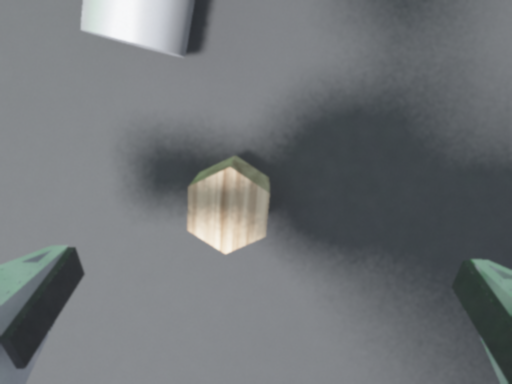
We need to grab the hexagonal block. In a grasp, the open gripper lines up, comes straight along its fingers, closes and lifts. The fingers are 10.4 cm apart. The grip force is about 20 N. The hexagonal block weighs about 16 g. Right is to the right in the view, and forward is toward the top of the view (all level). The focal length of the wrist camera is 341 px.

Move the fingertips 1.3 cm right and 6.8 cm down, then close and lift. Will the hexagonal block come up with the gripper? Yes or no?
Yes

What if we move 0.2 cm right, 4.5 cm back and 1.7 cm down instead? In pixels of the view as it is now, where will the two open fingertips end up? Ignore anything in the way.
[129, 347] and [416, 359]

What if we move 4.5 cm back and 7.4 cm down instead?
[167, 269] and [365, 276]

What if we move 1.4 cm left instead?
[34, 259] and [406, 272]
